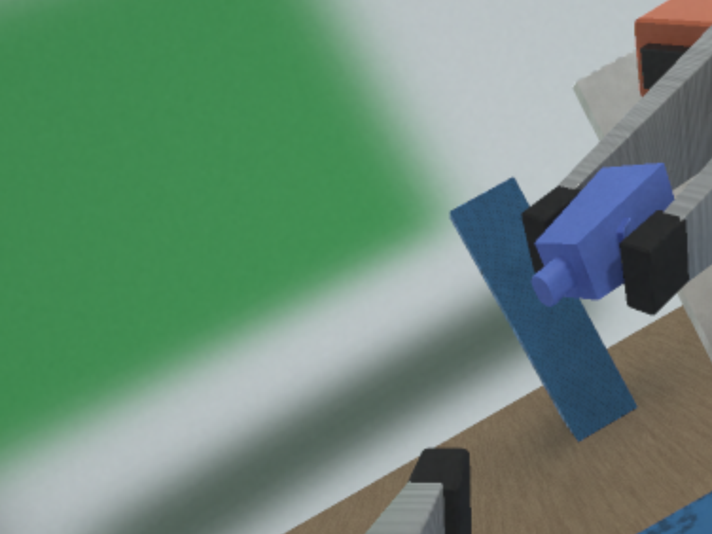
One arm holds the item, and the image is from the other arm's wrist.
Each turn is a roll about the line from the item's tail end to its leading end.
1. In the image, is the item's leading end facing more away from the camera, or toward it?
toward

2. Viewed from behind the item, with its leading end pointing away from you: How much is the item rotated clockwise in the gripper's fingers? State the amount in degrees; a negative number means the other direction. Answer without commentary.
15

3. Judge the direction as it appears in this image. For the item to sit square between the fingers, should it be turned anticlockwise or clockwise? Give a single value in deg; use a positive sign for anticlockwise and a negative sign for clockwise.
-15

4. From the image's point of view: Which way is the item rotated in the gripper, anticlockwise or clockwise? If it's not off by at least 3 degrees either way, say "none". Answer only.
anticlockwise
